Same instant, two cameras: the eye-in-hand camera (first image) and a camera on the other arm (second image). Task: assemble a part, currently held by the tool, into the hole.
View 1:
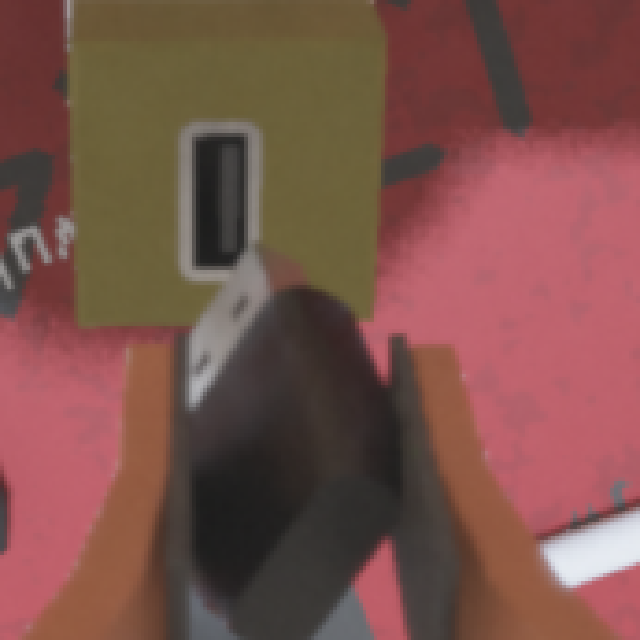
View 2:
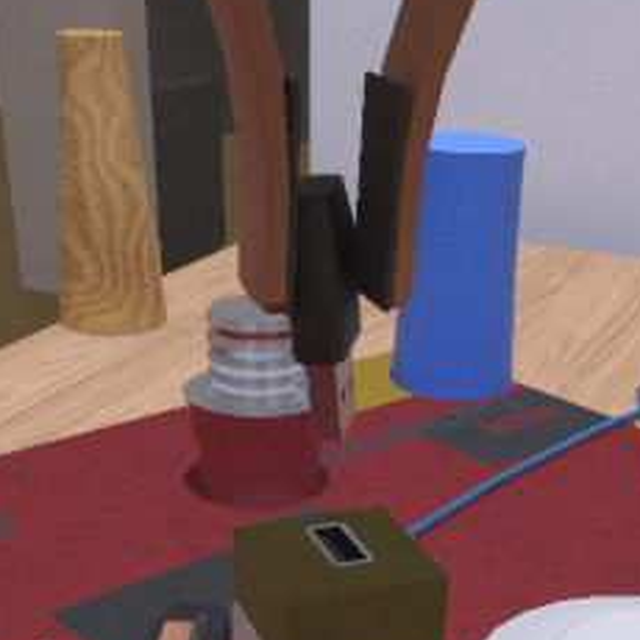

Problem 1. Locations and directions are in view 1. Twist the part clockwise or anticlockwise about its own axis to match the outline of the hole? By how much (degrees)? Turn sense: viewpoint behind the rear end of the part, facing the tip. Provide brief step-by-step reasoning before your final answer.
Across its tip, its midline runs from (195, 376) to (278, 251)
Matched to the hole, that would run from (235, 384) to (237, 242)
So it's rolled about 31° clockwise
=> anticlockwise, 31°
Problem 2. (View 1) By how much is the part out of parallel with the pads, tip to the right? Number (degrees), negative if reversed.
-7
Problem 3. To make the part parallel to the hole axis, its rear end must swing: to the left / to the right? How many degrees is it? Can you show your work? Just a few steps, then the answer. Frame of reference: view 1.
Tip at (236, 314)
30 mm back along its center line: (303, 529)
If it were straight, that would be at (262, 519)
The difference has a component of 39.5 px to the right
At about 16.16 px/mm, that's 39.5 / 16.16 = 2.4 mm
Its rear end leans asin(2.4 / 30) = 5° that way, so its tip points to the left
=> left, 5°
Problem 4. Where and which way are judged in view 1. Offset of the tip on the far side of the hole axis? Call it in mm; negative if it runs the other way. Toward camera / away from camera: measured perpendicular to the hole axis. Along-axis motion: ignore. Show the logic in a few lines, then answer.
View 1: tip at (236, 314), hole at (219, 202)
View 2: tip at (334, 425), hole at (339, 544)
Let g be the gap along the axis, d the offset away from view 1's camera, and s the offset to the right in view 1
s ≈ 0.2 mm
In view 1 it looks 8.5 mm out along the axis: 0.37 g + 0.93 d = 8.5
In view 2 it looks 17.4 mm out along the axis: 0.89 g + 0.4 d - 0.21 s = 17.4
Solving: g = 18.9 mm, d = 1.6 mm
=> 1.6
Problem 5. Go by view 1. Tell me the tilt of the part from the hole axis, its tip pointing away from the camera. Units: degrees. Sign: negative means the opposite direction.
-2
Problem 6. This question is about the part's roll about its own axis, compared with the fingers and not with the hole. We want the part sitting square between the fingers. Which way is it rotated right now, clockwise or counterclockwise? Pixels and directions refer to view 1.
Right now it's rotated clockwise, by 32°.
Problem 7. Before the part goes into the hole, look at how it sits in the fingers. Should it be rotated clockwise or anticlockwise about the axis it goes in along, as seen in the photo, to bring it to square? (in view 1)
It should be rotated anticlockwise.
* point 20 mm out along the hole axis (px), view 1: (232, 301)
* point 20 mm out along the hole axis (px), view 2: (341, 421)
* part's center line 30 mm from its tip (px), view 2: (318, 216)
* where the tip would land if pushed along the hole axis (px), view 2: (333, 539)
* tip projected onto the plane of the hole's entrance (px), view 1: (224, 220)
